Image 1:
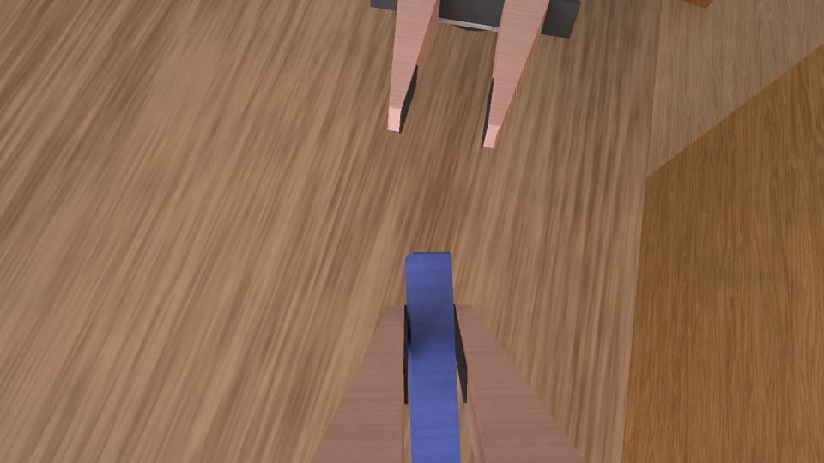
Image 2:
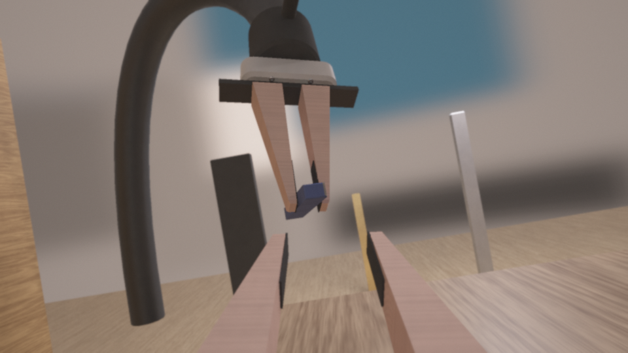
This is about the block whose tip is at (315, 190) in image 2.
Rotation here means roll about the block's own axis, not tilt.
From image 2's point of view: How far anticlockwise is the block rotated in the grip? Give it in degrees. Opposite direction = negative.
8
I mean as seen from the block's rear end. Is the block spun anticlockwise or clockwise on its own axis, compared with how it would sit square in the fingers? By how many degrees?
clockwise, 8°
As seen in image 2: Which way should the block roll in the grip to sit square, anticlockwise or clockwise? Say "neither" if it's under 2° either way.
clockwise
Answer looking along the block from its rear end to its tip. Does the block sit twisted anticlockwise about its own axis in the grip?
no
